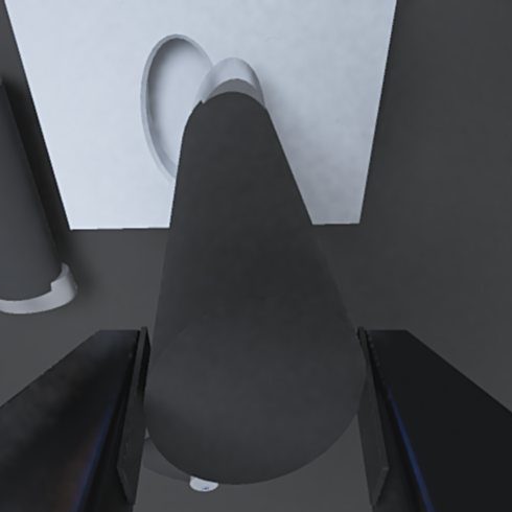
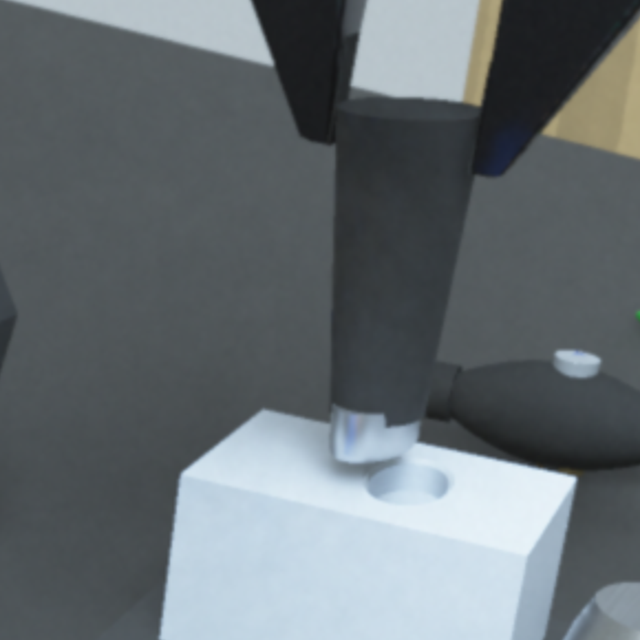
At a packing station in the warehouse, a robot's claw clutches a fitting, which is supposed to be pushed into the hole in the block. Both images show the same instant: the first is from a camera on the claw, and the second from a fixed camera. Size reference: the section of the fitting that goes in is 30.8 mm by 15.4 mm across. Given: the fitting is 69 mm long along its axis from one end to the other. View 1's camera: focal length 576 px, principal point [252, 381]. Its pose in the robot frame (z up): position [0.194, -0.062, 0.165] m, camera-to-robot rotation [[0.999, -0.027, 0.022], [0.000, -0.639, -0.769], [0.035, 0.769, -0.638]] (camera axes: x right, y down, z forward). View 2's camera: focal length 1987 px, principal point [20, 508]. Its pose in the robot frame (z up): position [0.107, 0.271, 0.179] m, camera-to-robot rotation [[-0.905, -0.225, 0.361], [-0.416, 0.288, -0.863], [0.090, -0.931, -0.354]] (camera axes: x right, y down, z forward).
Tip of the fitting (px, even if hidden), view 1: [225, 134]
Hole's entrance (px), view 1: [184, 120]
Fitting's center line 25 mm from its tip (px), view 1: [233, 206]
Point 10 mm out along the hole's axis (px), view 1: [182, 145]
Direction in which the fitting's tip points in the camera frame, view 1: [-0.08, -0.77, 0.63]
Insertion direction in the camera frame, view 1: [-0.03, -0.77, 0.64]
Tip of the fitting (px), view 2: [373, 445]
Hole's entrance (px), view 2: [409, 481]
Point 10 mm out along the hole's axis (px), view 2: [417, 435]
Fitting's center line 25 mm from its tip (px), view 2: [387, 328]
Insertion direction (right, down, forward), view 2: [-0.09, 0.93, 0.35]
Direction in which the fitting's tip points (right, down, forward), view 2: [-0.05, 0.94, 0.33]
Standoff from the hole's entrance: 0.006 m
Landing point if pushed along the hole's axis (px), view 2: [368, 471]
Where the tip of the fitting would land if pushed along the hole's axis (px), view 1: [225, 120]
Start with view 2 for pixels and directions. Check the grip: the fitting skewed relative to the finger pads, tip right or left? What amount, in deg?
5 degrees right
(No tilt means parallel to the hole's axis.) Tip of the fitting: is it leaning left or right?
Right.
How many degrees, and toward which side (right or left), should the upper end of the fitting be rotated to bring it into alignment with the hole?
2° to the right
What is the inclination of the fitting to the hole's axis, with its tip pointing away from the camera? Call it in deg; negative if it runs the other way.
-1
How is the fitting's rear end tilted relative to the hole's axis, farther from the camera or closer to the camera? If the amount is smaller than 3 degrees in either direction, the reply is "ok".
ok
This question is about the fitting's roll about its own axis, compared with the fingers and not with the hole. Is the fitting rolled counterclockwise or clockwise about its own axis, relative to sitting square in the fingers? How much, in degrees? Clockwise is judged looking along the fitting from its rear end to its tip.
8 degrees clockwise
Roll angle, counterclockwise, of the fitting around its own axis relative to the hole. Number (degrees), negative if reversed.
-8
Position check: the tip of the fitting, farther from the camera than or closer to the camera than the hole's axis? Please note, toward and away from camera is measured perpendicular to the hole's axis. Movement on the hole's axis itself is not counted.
Farther
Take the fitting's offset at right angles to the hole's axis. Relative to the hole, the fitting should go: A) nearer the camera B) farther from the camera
A
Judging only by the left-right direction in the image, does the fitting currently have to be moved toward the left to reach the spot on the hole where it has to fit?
No
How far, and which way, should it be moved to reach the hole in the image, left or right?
8 mm right
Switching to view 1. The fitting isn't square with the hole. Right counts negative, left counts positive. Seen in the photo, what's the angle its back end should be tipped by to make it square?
3°
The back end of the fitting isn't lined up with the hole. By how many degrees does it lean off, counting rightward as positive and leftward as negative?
+3°
